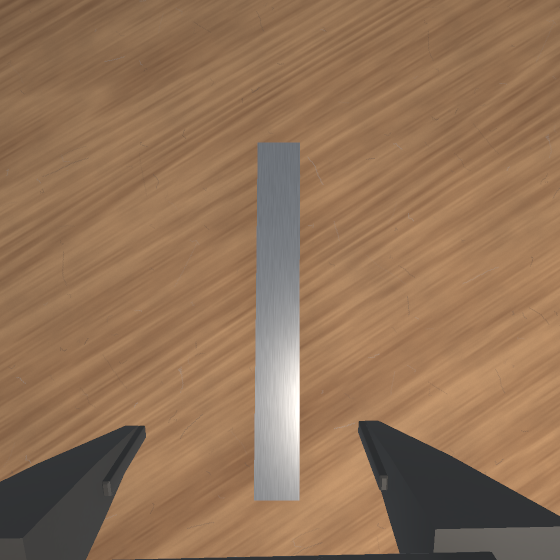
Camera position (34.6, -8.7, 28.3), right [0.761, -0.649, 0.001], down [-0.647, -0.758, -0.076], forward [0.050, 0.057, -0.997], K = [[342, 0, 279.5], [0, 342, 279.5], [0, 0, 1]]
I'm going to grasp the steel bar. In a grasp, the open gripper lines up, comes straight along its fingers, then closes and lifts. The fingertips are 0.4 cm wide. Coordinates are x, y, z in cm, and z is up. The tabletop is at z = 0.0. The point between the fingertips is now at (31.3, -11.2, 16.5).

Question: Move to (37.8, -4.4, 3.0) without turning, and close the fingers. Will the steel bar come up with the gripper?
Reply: No.

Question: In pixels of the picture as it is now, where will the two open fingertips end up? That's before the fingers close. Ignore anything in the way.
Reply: (228, 236) and (322, 234)

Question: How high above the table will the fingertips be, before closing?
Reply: 3.0 cm

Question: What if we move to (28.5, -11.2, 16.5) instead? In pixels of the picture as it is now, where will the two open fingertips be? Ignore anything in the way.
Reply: (79, 488) and (294, 483)

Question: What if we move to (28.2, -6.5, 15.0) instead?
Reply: (21, 374) and (207, 371)

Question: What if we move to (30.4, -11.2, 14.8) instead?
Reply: (144, 430) and (330, 427)
